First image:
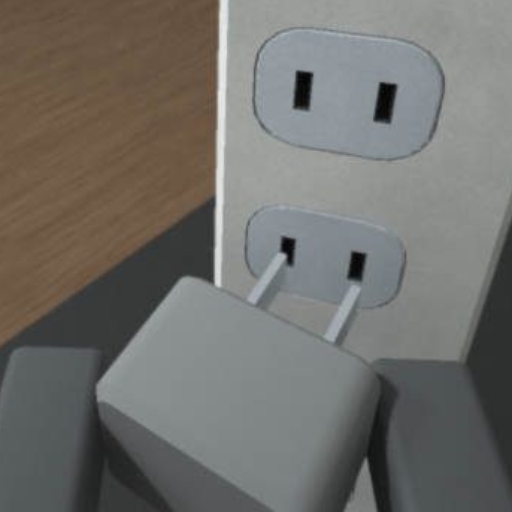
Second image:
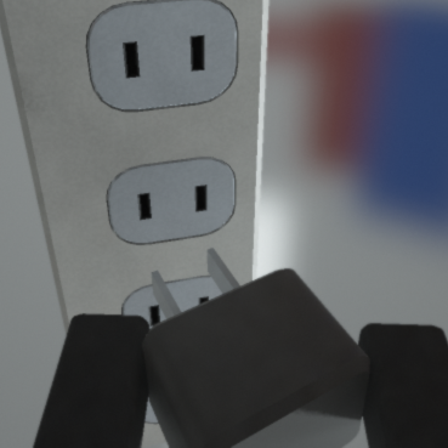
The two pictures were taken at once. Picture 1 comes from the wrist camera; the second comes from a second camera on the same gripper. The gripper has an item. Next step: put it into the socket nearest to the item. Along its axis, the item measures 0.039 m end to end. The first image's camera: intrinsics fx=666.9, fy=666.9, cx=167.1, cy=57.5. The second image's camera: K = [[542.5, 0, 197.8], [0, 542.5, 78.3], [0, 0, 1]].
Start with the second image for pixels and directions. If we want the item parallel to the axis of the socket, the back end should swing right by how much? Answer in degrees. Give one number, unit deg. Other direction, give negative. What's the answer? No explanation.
-16.0
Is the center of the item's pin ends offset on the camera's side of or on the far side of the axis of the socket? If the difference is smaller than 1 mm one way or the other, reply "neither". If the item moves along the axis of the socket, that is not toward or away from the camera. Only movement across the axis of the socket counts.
Far side
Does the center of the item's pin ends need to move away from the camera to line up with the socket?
No
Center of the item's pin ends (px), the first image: [318, 281]
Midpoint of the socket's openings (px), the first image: [321, 259]
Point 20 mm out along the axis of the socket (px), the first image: [307, 350]
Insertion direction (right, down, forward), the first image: [0.30, -0.49, 0.82]
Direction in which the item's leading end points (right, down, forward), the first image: [0.55, -0.45, 0.70]
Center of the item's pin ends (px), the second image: [182, 269]
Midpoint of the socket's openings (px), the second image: [173, 202]
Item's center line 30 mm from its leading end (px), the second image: [259, 393]
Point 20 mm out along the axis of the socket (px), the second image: [188, 272]
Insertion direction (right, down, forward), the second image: [-0.18, -0.47, 0.86]
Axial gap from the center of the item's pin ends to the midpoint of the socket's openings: 12.2 mm
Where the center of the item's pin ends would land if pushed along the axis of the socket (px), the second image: [174, 228]
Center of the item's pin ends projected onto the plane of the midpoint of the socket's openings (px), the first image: [326, 229]
